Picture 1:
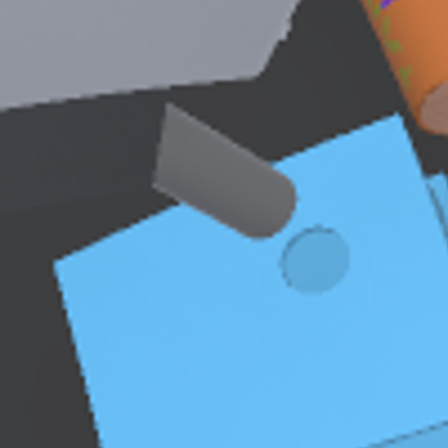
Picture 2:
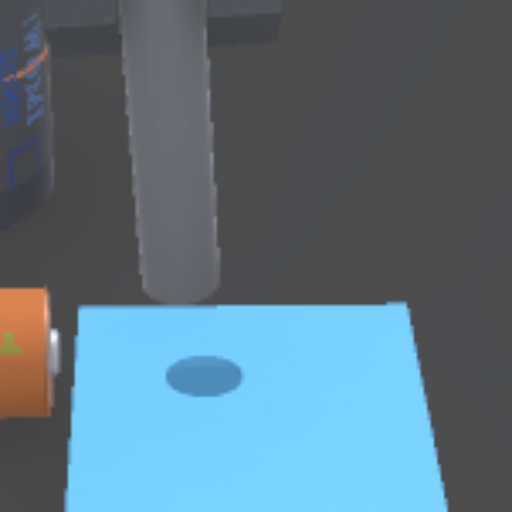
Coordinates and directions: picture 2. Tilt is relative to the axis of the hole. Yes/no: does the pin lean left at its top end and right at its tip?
yes

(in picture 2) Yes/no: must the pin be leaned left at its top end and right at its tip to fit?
no

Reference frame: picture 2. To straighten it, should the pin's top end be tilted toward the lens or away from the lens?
Away from the lens, 9 degrees.

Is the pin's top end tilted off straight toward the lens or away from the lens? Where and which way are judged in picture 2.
Toward the lens, 9 degrees.

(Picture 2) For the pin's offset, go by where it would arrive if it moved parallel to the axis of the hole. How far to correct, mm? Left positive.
-3 mm

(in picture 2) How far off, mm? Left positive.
3 mm
